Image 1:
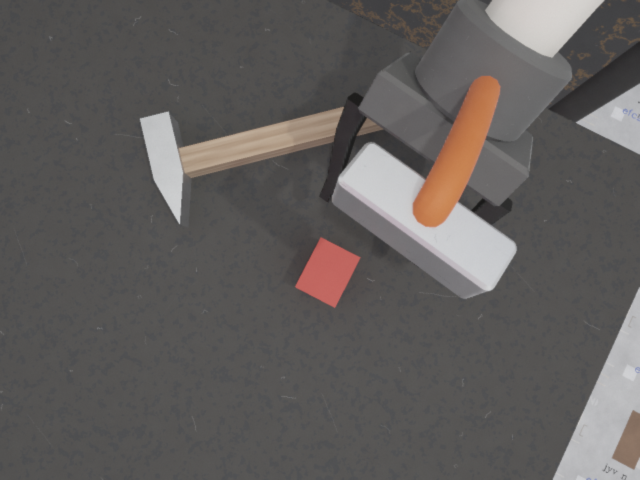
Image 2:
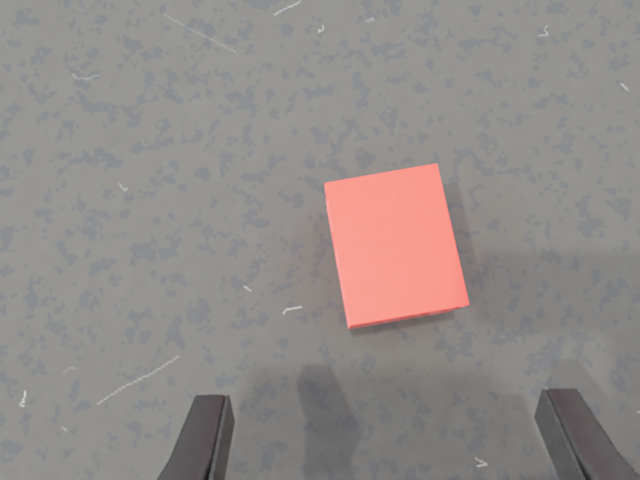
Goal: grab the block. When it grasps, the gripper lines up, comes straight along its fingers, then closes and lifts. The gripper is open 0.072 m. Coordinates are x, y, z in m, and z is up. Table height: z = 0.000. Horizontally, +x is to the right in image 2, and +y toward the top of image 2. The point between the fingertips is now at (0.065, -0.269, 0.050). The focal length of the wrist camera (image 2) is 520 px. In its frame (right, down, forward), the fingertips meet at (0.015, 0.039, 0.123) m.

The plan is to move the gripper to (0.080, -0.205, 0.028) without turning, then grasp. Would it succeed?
Yes.
